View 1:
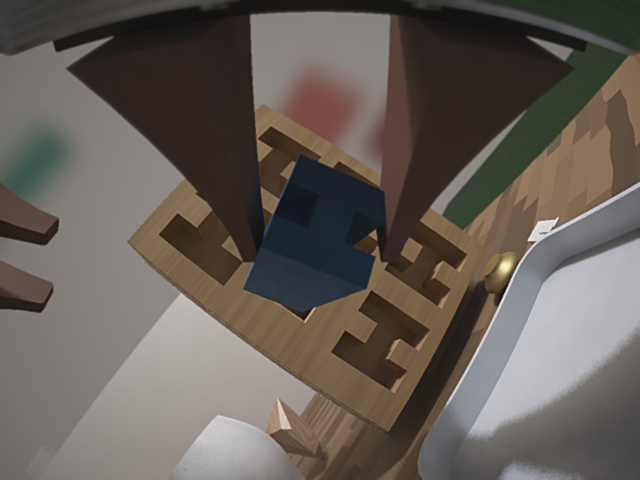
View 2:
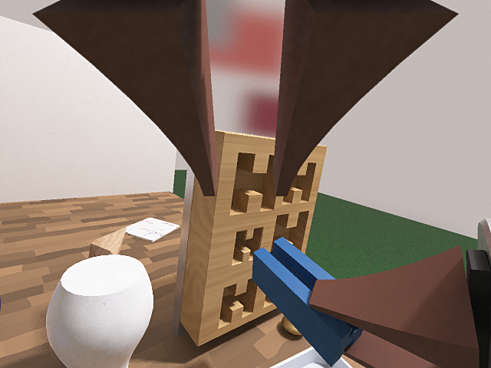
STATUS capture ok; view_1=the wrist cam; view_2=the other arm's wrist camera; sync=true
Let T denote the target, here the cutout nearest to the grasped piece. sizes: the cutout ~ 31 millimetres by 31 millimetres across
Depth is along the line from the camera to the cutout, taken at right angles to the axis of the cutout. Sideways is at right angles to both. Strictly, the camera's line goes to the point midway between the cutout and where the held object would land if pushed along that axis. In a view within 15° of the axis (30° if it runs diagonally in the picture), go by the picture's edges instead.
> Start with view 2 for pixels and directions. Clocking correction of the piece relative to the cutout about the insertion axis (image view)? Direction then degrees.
CW 16.7 deg
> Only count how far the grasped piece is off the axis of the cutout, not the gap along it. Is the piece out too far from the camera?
No
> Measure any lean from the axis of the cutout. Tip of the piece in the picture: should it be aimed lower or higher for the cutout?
lower
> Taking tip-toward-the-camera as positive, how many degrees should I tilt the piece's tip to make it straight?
-5.6 degrees
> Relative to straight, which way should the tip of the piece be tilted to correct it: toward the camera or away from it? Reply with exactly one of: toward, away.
away
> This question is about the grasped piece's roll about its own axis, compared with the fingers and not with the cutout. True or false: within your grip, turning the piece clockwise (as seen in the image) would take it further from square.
True
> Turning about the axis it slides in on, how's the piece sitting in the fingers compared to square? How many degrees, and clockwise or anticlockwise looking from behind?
18.3 degrees clockwise
